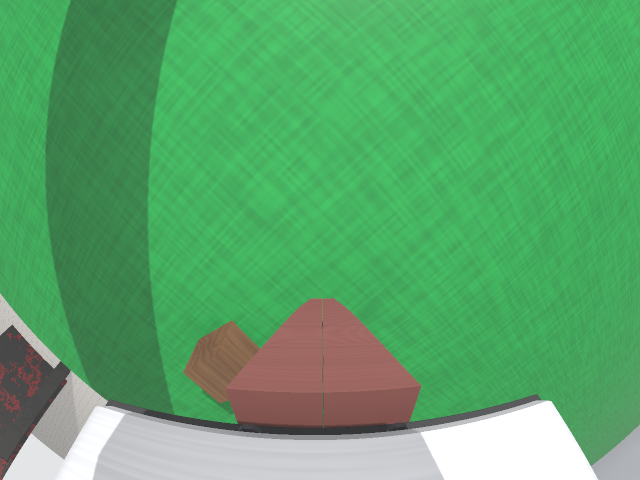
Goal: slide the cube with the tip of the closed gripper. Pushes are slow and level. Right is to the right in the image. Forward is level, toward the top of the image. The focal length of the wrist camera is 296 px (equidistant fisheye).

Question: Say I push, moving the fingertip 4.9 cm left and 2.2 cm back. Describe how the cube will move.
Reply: It slides, and turns counterclockwise by about 45° (seen from above).

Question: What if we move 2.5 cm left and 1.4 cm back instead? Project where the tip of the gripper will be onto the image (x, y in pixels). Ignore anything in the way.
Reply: (266, 336)

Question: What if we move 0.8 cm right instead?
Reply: (341, 312)

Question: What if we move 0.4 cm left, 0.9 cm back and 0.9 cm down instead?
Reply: (313, 315)

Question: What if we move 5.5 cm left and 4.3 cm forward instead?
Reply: (181, 216)

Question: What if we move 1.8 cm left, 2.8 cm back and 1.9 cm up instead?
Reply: (279, 388)
